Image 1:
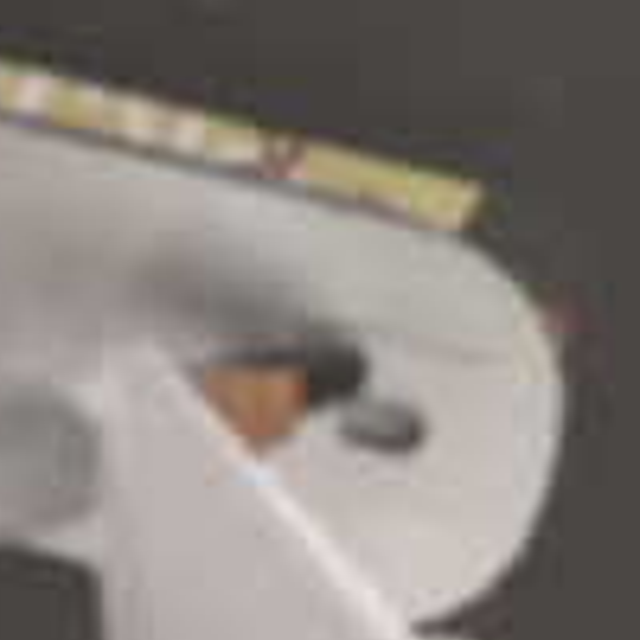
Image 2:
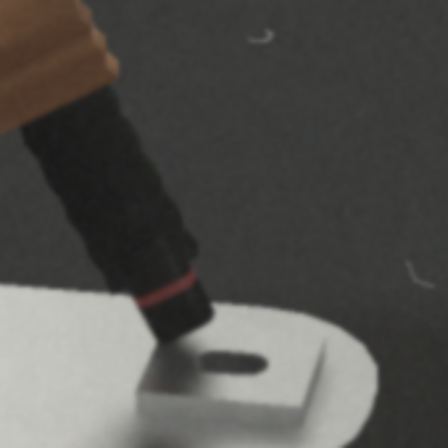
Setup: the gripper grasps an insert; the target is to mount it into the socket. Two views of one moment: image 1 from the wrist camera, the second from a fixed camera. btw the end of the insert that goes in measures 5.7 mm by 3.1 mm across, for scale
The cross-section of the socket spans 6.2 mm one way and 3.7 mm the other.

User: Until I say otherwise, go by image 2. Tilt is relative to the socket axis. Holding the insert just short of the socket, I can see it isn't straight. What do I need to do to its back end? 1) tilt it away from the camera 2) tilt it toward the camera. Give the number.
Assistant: 2

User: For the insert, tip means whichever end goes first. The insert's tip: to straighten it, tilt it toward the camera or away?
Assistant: Away, by 4°.

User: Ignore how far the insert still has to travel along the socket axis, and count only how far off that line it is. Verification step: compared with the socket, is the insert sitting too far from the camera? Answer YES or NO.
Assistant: YES

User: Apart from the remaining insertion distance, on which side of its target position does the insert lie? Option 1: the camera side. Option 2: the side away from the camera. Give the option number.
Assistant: 2

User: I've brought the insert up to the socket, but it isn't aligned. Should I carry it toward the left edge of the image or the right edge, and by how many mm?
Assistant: The right edge, 3.7 mm

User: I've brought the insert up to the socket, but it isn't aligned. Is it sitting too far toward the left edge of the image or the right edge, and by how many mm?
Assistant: The left edge, 3.7 mm

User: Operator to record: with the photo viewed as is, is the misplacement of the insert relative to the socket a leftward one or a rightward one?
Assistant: Leftward

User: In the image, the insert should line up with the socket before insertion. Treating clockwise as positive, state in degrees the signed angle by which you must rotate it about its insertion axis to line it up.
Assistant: +15°

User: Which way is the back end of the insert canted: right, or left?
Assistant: It's canted left.

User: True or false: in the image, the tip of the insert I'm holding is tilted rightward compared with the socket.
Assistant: True
